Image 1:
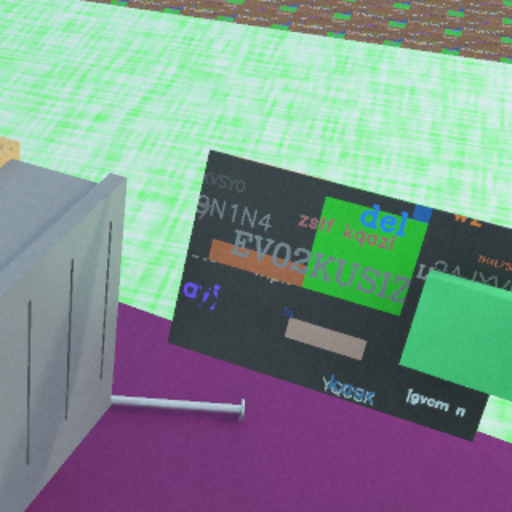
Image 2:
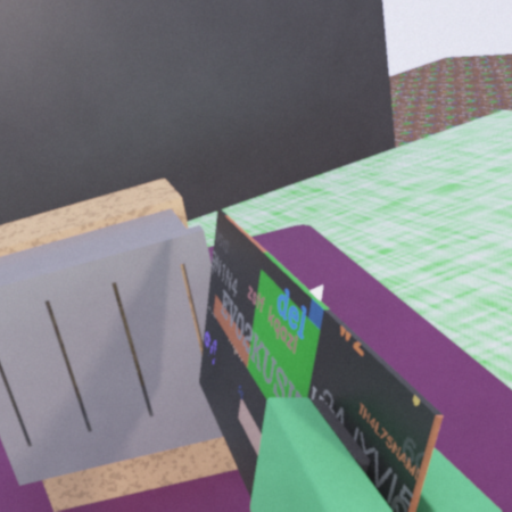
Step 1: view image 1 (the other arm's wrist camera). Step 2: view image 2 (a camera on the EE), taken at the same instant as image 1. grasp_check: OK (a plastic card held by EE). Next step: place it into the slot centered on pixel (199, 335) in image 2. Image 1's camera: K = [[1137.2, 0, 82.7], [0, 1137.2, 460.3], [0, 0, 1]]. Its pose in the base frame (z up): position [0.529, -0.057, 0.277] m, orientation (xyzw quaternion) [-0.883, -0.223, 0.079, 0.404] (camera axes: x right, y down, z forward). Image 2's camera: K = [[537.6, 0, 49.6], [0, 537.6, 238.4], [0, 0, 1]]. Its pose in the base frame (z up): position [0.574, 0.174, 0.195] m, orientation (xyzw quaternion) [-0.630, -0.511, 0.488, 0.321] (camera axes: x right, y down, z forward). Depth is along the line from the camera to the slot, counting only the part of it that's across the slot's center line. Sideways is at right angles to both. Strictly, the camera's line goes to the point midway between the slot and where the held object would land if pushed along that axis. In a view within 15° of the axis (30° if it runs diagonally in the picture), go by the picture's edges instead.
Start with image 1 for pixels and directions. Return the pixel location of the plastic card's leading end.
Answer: (187, 249)
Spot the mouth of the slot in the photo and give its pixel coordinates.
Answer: (105, 305)
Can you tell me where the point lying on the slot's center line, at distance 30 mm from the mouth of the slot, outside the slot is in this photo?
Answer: (200, 335)
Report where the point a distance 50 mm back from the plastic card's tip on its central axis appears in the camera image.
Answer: (366, 302)
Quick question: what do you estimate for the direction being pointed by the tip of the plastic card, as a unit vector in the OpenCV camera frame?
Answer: [-0.89, -0.33, 0.32]
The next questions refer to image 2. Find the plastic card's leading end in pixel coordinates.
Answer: (209, 300)
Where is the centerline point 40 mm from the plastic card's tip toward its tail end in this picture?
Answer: (261, 383)
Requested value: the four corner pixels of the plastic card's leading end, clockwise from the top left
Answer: (216, 213), (220, 213), (202, 378), (199, 378)
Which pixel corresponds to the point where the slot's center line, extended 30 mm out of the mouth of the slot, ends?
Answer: (226, 388)
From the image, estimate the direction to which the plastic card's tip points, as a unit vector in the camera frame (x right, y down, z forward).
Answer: [0.00, -0.33, 0.94]
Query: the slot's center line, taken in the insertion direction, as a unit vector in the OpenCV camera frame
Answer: [0.00, -0.33, 0.94]
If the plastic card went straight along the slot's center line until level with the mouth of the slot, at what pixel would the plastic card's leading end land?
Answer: (189, 269)
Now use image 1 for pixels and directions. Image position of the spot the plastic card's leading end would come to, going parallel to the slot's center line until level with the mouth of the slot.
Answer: (113, 227)
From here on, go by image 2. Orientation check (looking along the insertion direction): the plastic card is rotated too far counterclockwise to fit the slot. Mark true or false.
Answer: False
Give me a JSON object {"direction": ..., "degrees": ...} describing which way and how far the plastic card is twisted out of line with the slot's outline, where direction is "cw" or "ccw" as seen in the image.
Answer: {"direction": "cw", "degrees": 17}
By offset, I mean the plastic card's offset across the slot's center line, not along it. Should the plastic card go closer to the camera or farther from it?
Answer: Farther
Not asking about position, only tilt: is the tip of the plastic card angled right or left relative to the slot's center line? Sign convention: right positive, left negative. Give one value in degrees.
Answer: 0
